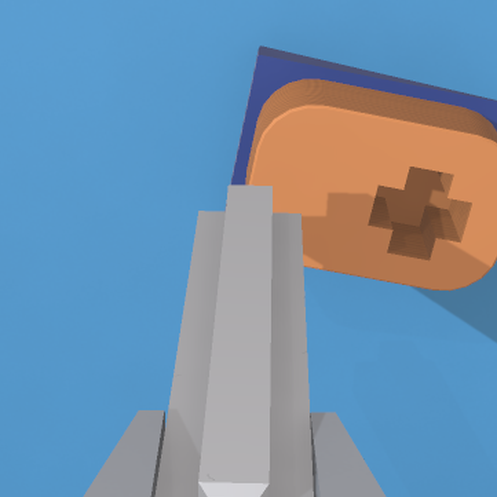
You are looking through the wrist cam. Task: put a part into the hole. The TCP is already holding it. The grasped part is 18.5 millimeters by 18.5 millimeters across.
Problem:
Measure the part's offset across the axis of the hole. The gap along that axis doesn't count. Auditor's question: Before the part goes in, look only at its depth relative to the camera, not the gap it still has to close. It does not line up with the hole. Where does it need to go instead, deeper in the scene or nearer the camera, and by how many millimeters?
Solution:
Deeper in the scene, 12 mm

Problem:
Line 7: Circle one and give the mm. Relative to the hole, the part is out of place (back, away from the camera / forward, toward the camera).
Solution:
Forward, toward the camera, 12 mm

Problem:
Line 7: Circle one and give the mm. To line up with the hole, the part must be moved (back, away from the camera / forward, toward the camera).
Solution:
Back, away from the camera, 12 mm

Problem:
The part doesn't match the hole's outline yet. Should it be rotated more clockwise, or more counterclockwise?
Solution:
It should be rotated more clockwise.

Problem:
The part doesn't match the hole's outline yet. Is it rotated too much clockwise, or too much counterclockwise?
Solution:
It's rotated too much counterclockwise.

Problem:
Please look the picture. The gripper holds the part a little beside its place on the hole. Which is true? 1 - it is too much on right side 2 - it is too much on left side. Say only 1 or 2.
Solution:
2

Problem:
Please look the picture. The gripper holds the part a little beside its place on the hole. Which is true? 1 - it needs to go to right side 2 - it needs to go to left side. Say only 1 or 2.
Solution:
1

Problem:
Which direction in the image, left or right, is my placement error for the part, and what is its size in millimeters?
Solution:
Left, 33 mm
